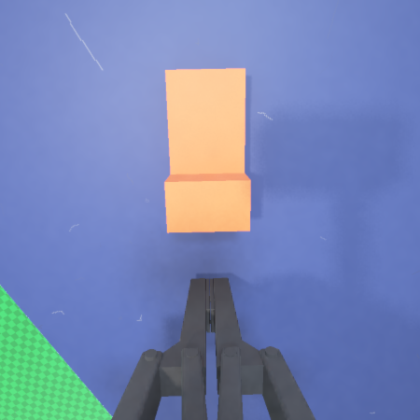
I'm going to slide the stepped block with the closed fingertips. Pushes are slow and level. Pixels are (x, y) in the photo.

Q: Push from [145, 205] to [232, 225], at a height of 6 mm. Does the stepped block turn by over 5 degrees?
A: Yes.
